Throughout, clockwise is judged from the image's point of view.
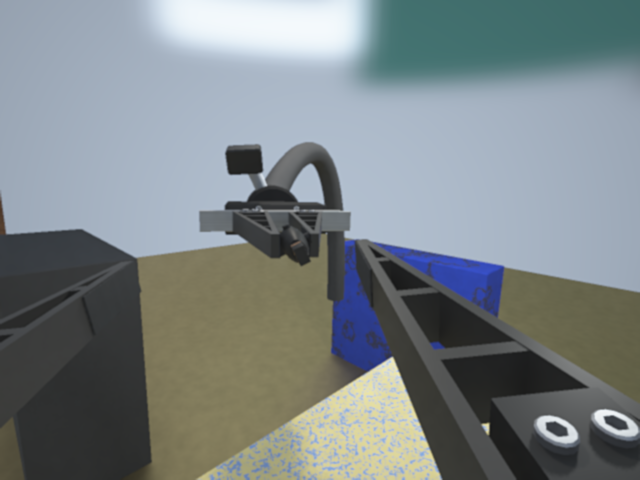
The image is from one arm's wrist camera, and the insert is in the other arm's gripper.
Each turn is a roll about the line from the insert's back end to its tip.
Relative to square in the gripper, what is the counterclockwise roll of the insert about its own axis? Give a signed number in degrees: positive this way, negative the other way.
25
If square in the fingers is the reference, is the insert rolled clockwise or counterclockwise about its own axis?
Counterclockwise
